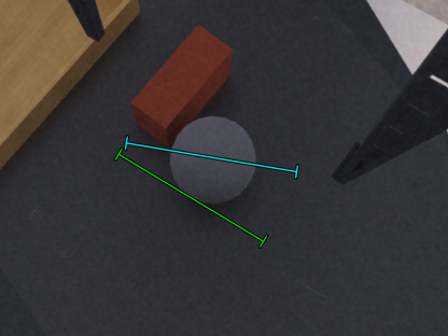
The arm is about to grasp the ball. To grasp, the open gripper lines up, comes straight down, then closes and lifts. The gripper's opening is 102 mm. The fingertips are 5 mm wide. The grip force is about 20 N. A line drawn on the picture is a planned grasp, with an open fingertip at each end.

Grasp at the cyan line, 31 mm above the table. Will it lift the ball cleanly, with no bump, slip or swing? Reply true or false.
true
